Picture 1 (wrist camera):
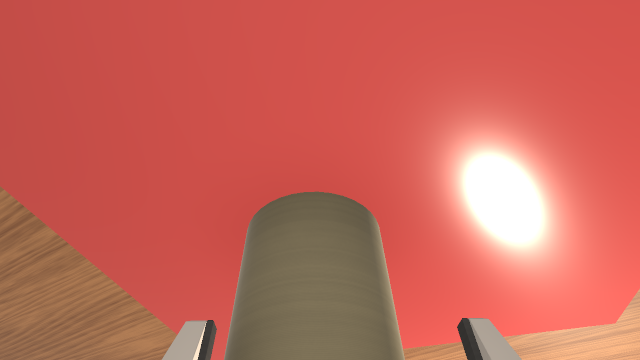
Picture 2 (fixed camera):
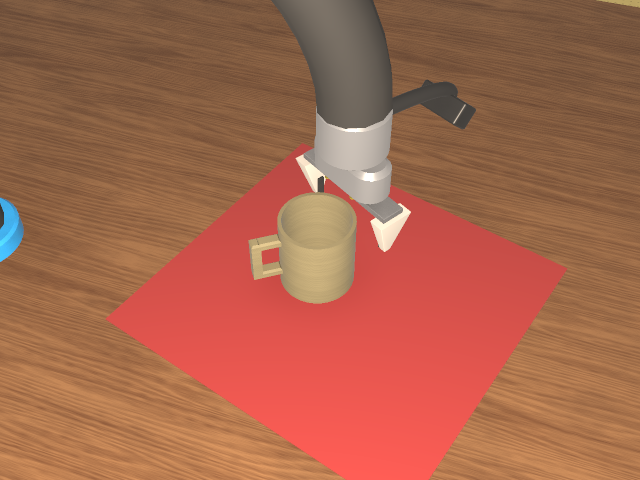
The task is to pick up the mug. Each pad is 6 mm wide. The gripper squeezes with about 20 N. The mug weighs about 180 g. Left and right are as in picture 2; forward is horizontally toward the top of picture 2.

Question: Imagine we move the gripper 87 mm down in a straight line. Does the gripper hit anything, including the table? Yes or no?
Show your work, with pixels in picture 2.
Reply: Path of the gripper's tip: (349, 218) to (347, 278)
Height above the table: 63 mm to -24 mm
After 31 mm, the body of the gripper hits the mug at (326, 193).
Answer: Yes
